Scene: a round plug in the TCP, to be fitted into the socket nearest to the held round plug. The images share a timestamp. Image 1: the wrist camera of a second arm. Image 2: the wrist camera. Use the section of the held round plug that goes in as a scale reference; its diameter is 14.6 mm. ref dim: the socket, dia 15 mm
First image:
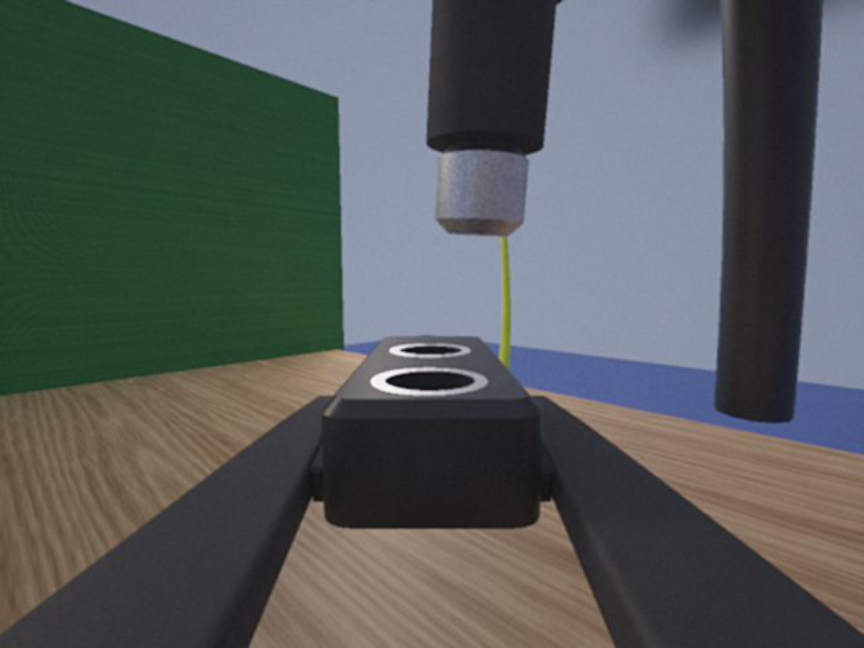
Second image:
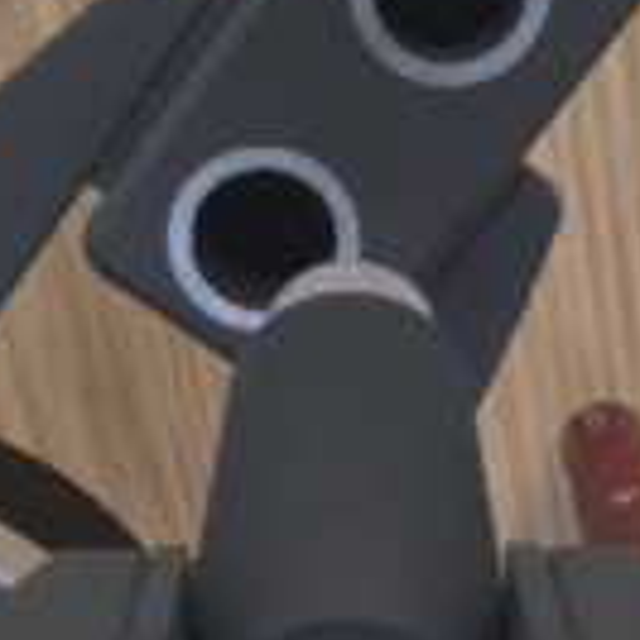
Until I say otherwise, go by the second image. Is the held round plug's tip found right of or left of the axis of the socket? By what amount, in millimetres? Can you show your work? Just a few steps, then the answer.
Leading end at (350,332), socket at (263,240)
Gap along the axis ≈ 23.9 mm
Pushed straight in, it lands at (349,260)
Its miss has a component of 85.4 px right
Scale that way ≈ 10.01 px/mm
Offset = 85.4 / 10.01 = 8.5 mm
Final answer: Right, 8.5 mm
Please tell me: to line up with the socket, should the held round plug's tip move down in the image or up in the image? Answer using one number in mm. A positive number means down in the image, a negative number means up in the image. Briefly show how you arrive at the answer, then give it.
Leading end at (350,332), socket at (263,240)
Gap along the axis ≈ 23.9 mm
Pushed straight in, it lands at (349,260)
Its miss has a component of 19.2 px down in the image
Scale that way ≈ 9.62 px/mm
Offset = 19.2 / 9.62 = 2.0 mm
Final answer: -2.0
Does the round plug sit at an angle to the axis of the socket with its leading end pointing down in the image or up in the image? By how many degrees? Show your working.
Leading end at (350,332)
30 mm back along its center line: (348,507)
If it were straight, that would be at (351,470)
The difference has a component of 38.0 px down in the image
At about 13.76 px/mm, that's 38.0 / 13.76 = 2.8 mm
Its rear end leans asin(2.8 / 30) = 5° that way, so its leading end points up in the image
Final answer: Up, 5°
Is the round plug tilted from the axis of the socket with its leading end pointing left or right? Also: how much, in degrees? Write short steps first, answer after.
Leading end at (350,332)
30 mm back along its center line: (348,507)
If it were straight, that would be at (351,470)
The difference has a component of 2.5 px left
At about 15.04 px/mm, that's 2.5 / 15.04 = 0.2 mm
Its rear end leans asin(0.2 / 30) = 0° that way
Final answer: 0°
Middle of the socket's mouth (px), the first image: (429,380)
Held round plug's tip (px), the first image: (478,234)
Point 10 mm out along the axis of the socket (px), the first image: (429,319)
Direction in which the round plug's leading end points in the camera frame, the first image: [-0.05, 0.98, 0.18]
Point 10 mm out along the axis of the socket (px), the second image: (258,266)
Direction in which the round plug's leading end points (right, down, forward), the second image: [0.02, -0.38, 0.93]
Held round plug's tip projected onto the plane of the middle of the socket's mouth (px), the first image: (476,375)
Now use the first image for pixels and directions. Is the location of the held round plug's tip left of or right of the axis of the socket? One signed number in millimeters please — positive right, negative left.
7.9
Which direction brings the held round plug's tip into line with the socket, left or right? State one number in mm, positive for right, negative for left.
-7.9
